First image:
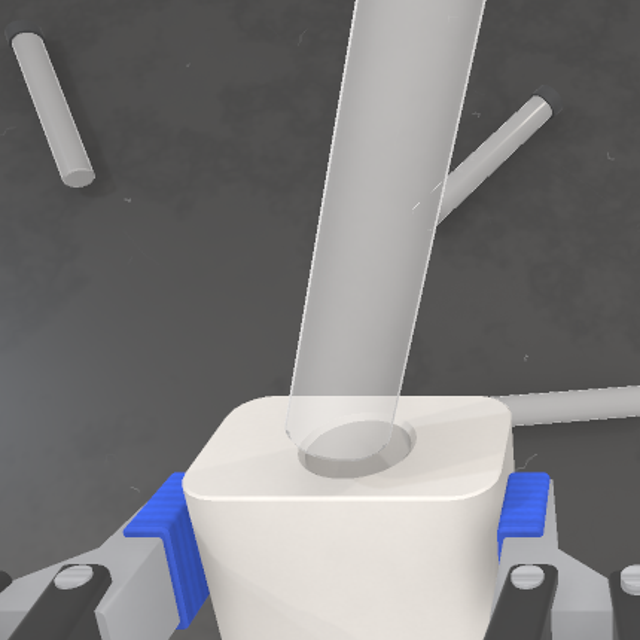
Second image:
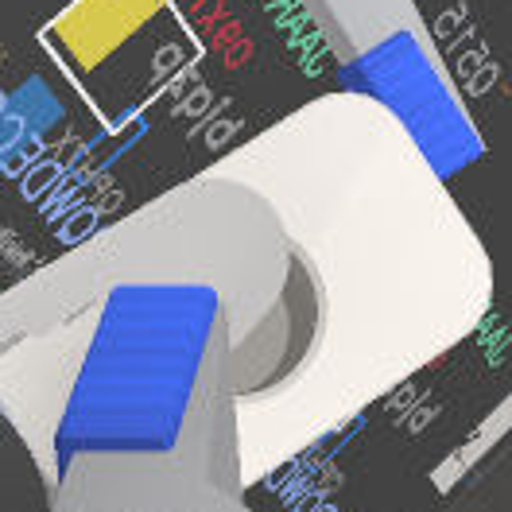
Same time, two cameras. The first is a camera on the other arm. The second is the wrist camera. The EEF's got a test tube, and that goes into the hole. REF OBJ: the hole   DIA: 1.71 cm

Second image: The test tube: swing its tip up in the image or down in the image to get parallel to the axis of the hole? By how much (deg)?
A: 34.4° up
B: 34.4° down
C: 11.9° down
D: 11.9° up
C
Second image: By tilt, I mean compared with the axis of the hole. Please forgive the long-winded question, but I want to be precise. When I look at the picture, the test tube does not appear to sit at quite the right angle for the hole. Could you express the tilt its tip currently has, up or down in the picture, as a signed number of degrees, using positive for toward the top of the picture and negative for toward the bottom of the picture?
+11.9°
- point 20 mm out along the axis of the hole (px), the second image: [243, 304]
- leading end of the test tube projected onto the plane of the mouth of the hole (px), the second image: [211, 258]
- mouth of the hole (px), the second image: [236, 312]
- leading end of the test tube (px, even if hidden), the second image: [213, 254]
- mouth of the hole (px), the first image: [358, 443]
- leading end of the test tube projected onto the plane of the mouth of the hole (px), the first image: [342, 465]
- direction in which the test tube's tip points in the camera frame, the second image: [0.00, 0.02, 1.00]
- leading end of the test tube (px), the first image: [337, 434]
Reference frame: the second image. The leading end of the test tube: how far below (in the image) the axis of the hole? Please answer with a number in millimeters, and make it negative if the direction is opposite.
-5.5
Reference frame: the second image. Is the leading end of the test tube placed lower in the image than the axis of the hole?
no
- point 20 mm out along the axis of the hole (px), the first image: [342, 336]
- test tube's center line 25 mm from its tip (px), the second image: [166, 294]
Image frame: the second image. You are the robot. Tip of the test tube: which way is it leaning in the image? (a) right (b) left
a
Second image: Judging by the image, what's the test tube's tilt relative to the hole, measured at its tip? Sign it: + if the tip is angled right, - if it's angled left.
10.9°
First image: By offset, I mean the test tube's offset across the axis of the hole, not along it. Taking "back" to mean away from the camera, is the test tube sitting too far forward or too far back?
too far forward
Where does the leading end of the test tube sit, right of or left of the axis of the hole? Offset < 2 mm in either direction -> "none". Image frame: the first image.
left
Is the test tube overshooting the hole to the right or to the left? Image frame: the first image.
left
